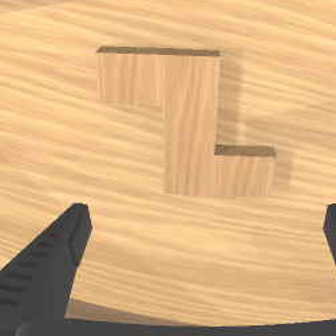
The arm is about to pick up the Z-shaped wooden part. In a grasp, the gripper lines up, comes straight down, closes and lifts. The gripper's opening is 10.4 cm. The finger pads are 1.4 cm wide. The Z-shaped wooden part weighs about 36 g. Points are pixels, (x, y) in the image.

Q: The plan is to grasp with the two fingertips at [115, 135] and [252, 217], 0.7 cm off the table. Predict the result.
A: It slips out as the fingers close.
